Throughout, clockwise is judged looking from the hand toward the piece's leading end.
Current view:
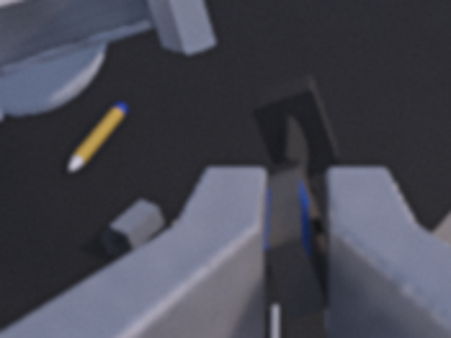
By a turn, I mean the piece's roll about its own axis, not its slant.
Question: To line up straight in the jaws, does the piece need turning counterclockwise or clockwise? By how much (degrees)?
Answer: clockwise, 20°
